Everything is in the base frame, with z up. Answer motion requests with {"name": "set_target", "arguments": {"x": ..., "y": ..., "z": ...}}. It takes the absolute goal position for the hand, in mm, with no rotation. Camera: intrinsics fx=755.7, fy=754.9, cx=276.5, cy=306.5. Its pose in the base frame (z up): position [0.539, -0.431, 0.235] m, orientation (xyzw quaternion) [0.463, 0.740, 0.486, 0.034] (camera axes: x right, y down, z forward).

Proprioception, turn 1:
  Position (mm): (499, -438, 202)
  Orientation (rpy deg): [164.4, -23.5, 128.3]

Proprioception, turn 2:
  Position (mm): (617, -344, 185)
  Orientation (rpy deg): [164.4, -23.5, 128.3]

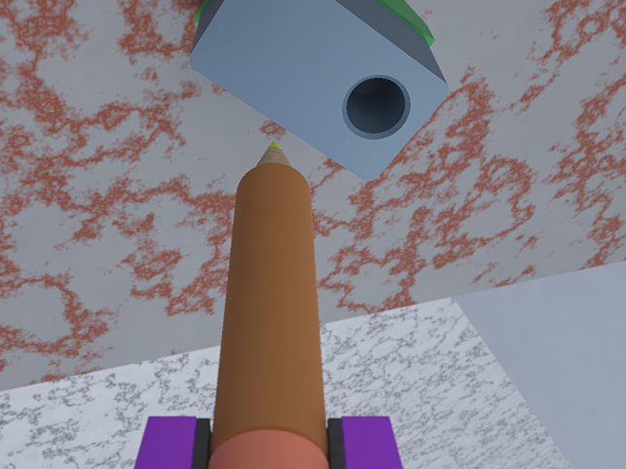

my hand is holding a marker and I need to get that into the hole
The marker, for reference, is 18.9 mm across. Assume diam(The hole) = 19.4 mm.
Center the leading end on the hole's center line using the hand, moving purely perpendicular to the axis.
{"name": "set_target", "arguments": {"x": 601, "y": -318, "z": 199}}
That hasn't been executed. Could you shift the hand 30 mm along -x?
{"name": "set_target", "arguments": {"x": 587, "y": -344, "z": 185}}
